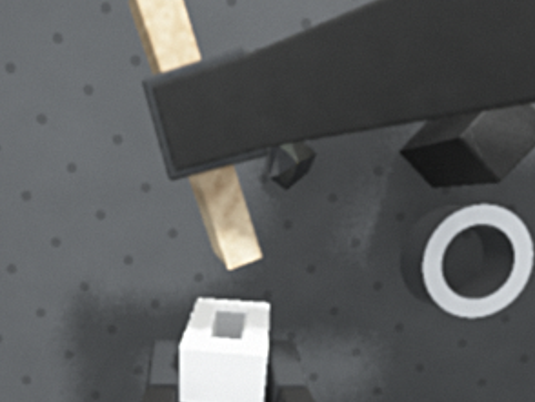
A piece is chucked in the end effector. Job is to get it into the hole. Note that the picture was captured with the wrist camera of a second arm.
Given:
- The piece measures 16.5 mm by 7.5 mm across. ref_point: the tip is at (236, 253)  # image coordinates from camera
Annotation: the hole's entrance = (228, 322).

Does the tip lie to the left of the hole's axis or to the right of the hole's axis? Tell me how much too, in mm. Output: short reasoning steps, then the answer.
Tip at (236, 253), hole at (228, 322)
Gap along the axis ≈ 21.7 mm
Pushed straight in, it lands at (232, 337)
Its miss has a component of 4.4 px to the right
Scale that way ≈ 3.96 px/mm
Offset = 4.4 / 3.96 = 1.1 mm
Answer: Right, 1.1 mm
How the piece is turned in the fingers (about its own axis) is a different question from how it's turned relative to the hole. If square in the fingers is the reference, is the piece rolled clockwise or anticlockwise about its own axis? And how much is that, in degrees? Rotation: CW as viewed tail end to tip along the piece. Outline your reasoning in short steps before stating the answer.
Across its tip, its midline runs from (220, 259) to (251, 247)
Square in the fingers, that would run from (220, 258) to (252, 249)
So it's rolled about 18° anticlockwise
Answer: Anticlockwise, 18°
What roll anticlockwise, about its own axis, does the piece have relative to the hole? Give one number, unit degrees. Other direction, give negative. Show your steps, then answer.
Across its tip, its midline runs from (220, 259) to (251, 247)
Matched to the hole, that would run from (220, 258) to (252, 249)
So it's rolled about 18° anticlockwise
Answer: +18
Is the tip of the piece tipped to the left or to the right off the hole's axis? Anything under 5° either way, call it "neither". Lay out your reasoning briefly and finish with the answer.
Tip at (236, 253)
50 mm back along its center line: (159, 19)
If it were straight, that would be at (248, 0)
The difference has a component of 89.2 px to the left
At about 5.24 px/mm, that's 89.2 / 5.24 = 17.0 mm
Its tail end leans asin(17.0 / 50) = 20° that way, so its tip points to the right
Answer: Right
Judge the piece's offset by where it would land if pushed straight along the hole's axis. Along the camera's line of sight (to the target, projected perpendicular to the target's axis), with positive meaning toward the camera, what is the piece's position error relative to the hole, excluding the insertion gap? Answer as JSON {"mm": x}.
{"mm": 8.3}
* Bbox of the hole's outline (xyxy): [208, 308, 246, 339]
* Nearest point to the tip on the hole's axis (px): (232, 242)
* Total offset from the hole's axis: 8.3 mm
